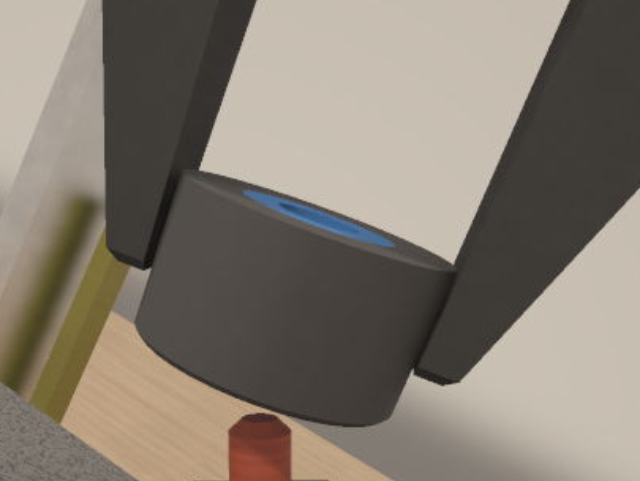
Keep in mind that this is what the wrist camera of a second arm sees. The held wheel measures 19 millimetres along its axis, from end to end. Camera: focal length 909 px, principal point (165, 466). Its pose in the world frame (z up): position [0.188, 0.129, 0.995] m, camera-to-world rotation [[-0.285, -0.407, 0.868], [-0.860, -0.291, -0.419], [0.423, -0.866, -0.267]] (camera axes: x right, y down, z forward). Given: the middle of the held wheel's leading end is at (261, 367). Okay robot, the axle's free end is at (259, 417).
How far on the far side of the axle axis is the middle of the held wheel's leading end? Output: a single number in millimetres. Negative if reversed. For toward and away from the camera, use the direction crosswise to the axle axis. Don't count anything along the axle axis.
+1.8
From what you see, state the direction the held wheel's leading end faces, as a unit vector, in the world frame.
[0.07, -0.15, -0.99]
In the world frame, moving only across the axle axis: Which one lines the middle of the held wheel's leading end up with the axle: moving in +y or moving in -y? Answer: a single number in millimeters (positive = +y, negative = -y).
+1.0
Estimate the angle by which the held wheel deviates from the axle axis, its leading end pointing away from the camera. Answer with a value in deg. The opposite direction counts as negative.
+4
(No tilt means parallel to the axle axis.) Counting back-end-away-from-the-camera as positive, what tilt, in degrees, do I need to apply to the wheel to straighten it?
4 degrees
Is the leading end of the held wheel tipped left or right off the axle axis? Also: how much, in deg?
21° left
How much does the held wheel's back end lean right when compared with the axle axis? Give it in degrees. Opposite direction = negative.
+21
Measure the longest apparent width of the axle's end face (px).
36
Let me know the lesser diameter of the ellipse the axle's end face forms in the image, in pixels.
9
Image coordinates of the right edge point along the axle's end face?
(277, 417)
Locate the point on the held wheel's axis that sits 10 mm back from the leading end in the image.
(290, 292)
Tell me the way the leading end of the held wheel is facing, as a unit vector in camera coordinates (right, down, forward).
[-0.31, 0.87, 0.38]
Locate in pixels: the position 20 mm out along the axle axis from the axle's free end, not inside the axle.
(257, 254)
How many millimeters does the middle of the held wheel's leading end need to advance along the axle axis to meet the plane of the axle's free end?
5.9 mm
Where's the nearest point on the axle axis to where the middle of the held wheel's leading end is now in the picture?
(258, 371)
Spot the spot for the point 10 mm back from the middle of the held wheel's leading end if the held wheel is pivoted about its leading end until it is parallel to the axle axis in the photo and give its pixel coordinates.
(261, 286)
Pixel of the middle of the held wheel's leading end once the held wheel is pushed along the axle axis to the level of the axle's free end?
(262, 413)
